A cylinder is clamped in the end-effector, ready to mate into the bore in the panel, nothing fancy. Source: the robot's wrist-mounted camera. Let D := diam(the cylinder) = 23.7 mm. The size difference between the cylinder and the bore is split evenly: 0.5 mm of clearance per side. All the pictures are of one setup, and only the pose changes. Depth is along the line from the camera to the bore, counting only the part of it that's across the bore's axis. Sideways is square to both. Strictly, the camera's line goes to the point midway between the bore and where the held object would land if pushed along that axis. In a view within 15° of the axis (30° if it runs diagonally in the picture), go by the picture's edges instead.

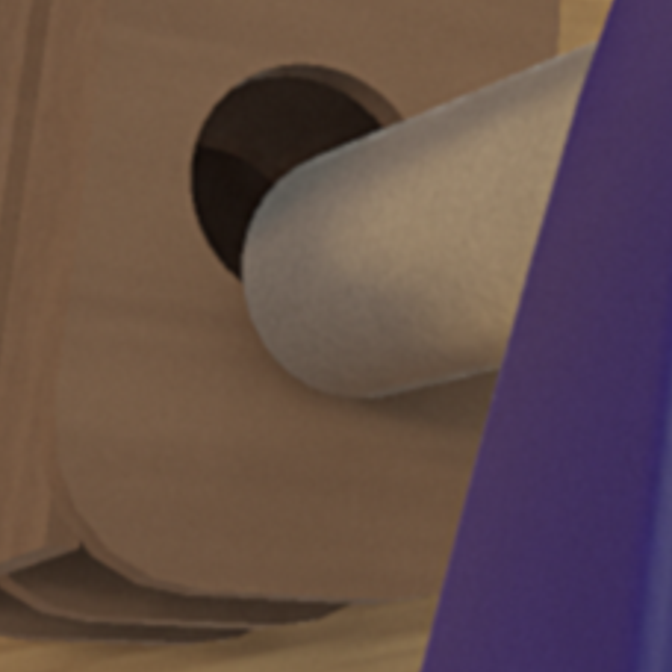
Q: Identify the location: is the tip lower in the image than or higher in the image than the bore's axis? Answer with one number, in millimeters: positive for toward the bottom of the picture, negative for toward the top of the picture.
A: 9.6

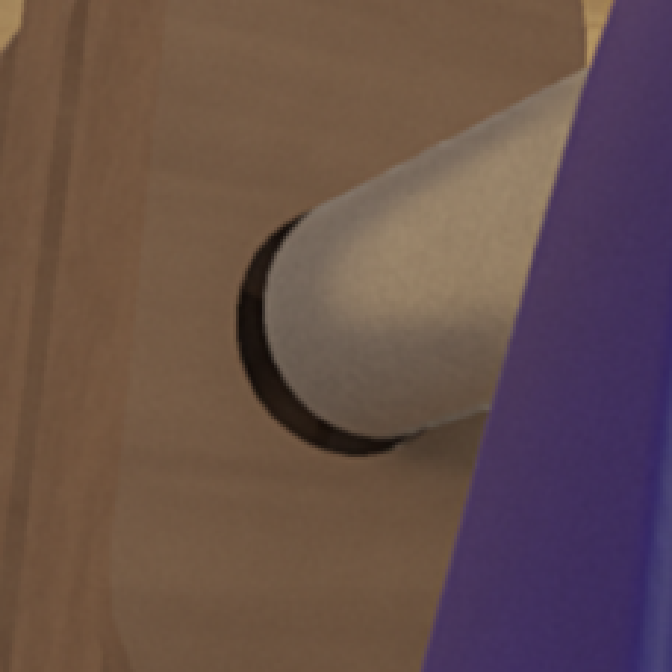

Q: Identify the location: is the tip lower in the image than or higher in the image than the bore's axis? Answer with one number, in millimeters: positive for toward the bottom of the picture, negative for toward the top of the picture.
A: -0.3

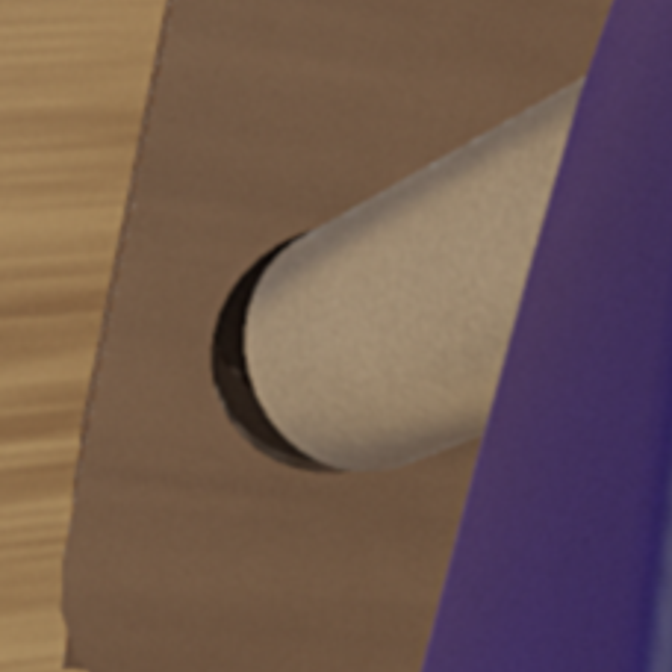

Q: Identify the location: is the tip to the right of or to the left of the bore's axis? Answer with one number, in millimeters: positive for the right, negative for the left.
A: 0.5

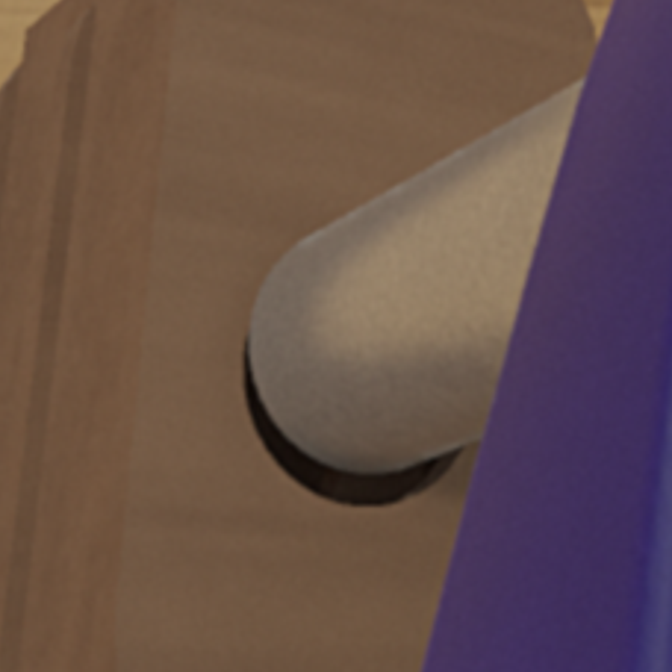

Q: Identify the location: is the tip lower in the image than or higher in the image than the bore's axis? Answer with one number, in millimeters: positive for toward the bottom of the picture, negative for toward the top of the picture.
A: -2.4

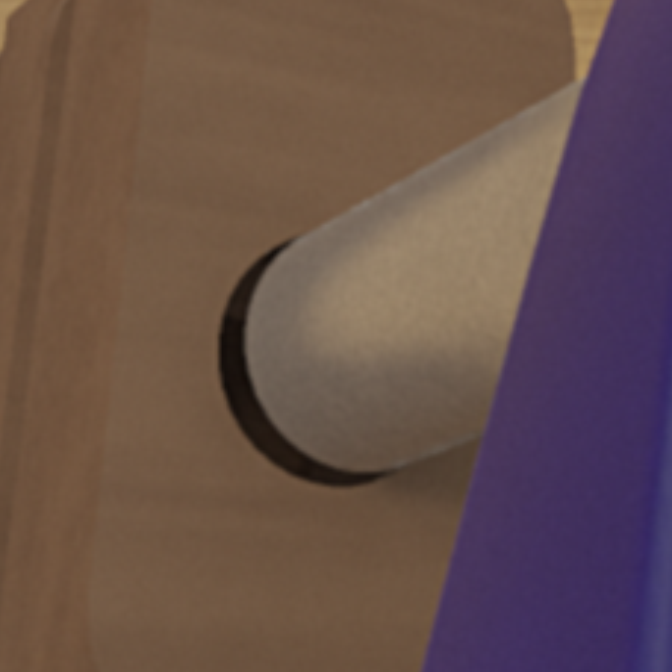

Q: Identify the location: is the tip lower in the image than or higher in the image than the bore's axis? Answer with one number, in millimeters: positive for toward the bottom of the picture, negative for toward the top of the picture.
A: 0.0

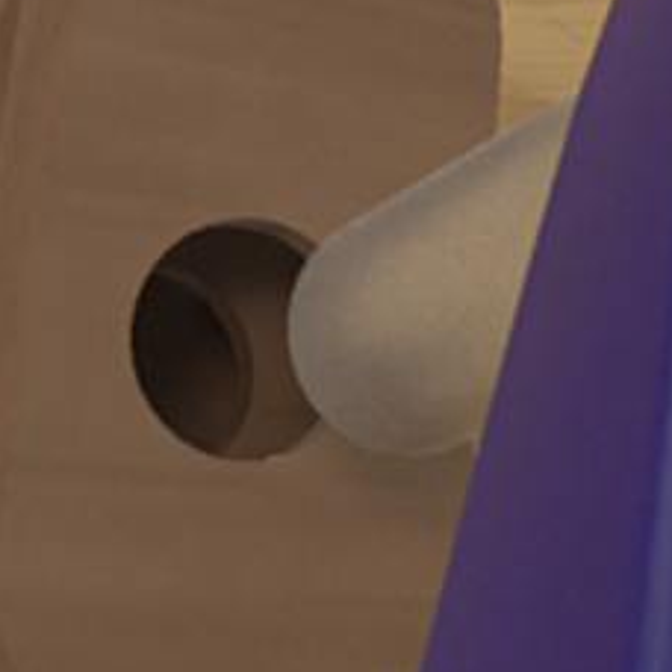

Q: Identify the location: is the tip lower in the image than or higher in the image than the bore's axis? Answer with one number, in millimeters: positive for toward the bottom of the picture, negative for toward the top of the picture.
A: 4.7

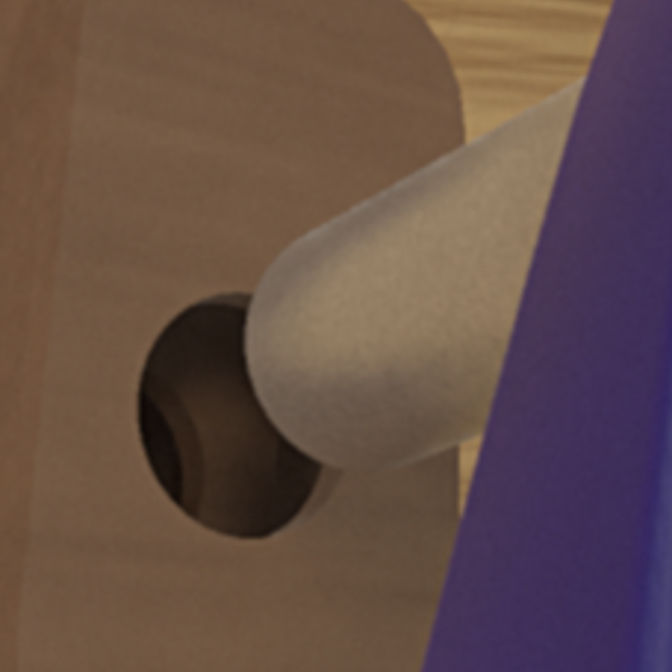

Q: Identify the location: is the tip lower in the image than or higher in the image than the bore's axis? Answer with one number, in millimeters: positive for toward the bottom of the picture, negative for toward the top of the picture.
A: -2.0

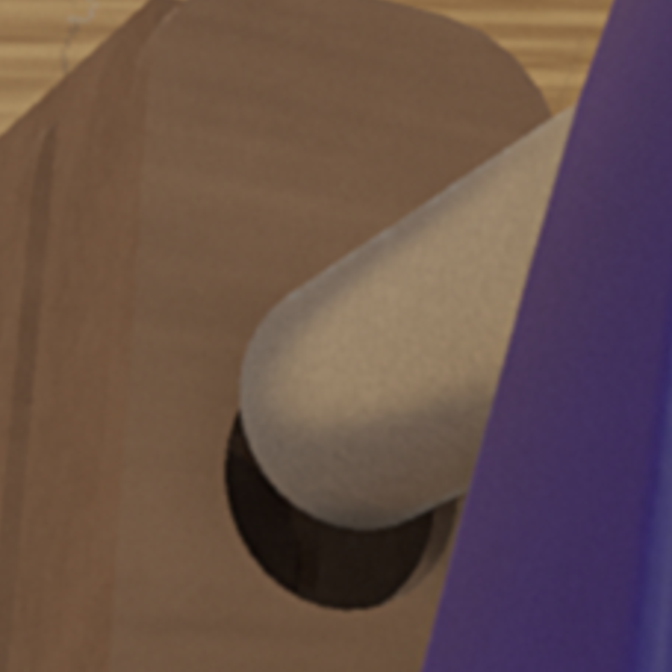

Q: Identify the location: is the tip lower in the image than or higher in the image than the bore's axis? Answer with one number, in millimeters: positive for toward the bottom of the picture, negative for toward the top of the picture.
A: -5.7
